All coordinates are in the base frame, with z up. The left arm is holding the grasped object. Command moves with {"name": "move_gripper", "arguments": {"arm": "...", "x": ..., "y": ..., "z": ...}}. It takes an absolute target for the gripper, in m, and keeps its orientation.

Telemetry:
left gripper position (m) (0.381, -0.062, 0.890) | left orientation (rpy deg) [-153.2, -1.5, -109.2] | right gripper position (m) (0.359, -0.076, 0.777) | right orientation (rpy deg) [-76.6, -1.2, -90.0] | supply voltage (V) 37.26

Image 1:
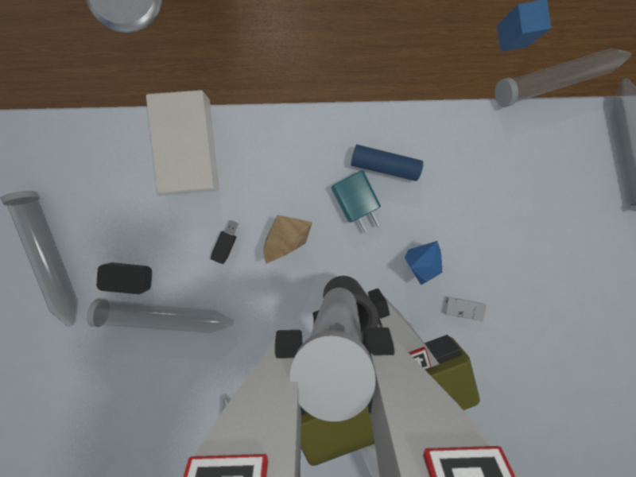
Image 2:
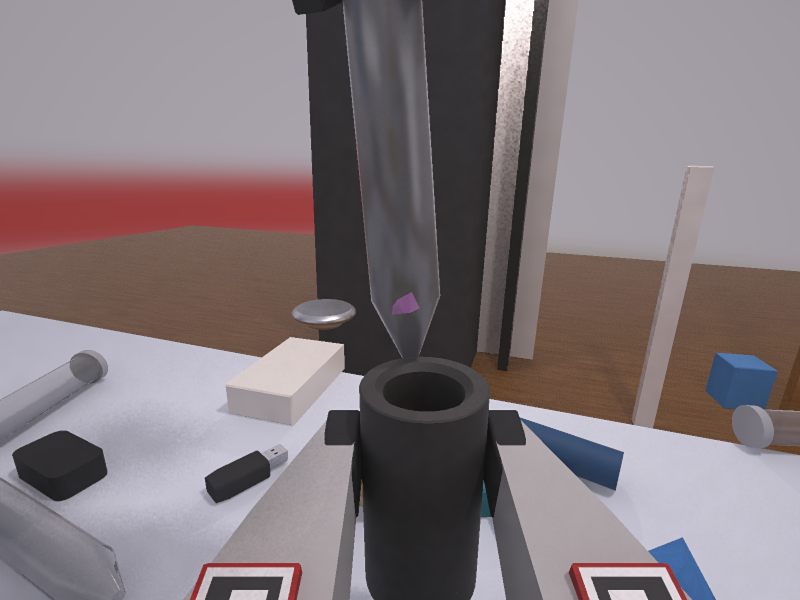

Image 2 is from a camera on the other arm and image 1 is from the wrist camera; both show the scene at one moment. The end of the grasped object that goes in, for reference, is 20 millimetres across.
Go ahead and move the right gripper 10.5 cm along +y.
{"name": "move_gripper", "arguments": {"arm": "right", "x": 0.359, "y": 0.029, "z": 0.777}}
